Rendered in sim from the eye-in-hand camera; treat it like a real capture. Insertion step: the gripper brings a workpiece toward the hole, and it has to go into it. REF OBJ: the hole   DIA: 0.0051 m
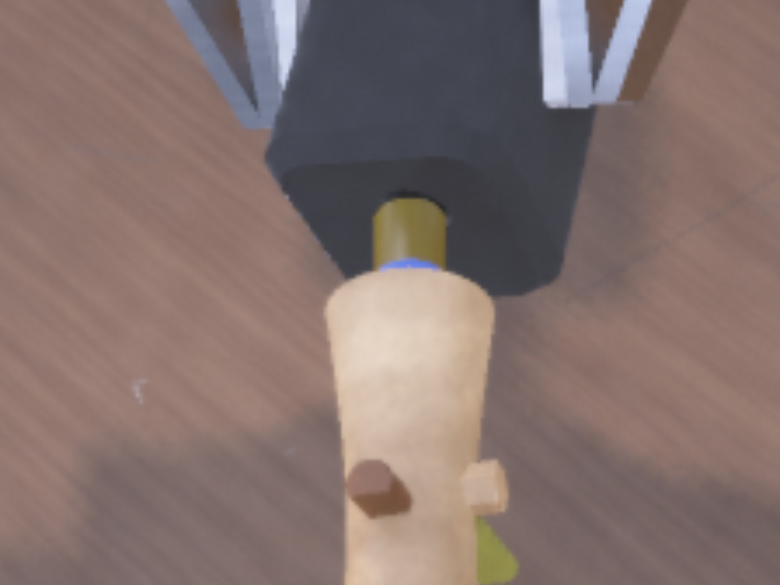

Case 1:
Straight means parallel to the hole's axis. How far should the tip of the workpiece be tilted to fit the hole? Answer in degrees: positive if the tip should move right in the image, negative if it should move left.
+13°
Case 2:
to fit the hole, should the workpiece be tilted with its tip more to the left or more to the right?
right
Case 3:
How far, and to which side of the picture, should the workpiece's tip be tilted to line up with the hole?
13° to the right
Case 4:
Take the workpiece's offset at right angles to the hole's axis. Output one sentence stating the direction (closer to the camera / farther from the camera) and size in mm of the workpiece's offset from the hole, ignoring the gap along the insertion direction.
The workpiece is 7 mm closer to the camera.
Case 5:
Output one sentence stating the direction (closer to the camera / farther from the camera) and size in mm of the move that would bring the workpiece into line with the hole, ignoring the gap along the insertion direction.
Move it 7 mm farther from the camera.
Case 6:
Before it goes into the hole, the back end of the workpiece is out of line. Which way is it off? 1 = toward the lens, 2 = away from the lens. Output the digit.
1
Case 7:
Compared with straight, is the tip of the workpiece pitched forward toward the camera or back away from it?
The tip is pitched back away from the camera.
